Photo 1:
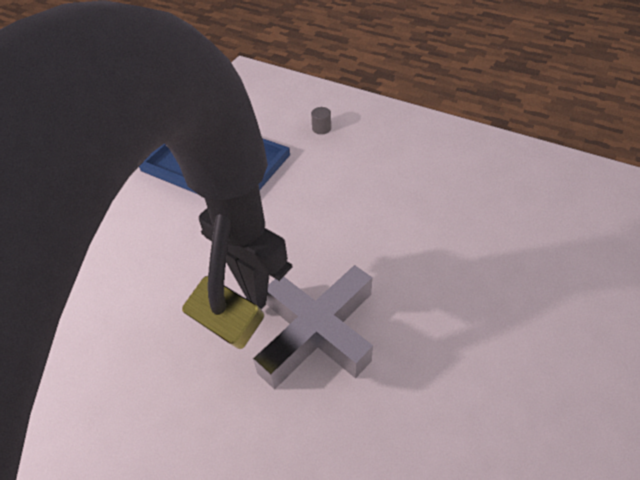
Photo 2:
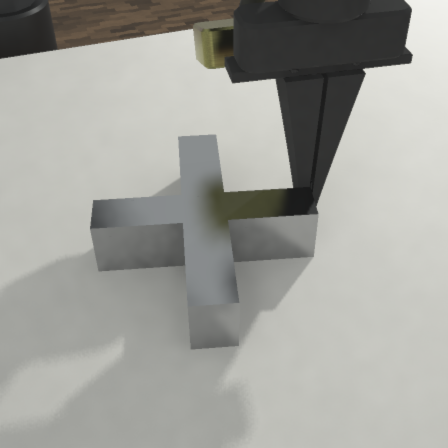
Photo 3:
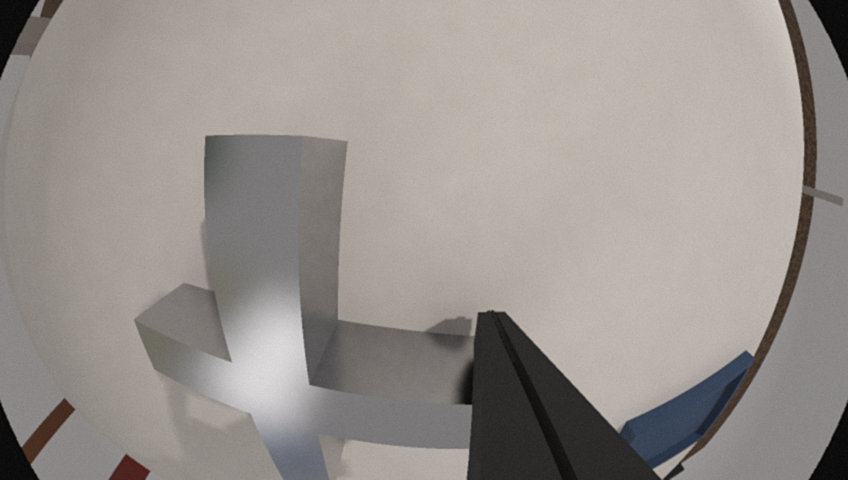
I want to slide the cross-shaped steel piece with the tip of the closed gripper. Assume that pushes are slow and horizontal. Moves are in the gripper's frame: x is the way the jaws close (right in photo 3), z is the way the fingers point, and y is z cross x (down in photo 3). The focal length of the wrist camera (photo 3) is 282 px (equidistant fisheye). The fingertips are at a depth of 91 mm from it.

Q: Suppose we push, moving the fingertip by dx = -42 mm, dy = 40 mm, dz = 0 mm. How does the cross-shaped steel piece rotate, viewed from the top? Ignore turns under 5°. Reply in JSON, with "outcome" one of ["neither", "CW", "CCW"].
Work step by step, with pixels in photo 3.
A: The push goes from [487, 325] to [372, 400].
In photo 3, it goes mostly left.
The center of mass is at [293, 367]. Projected to the push's height, it's at [301, 352].
The push's line passes below the center of mass.
Pushing left, below the center of mass, turns it clockwise.
Answer: {"outcome": "CW"}
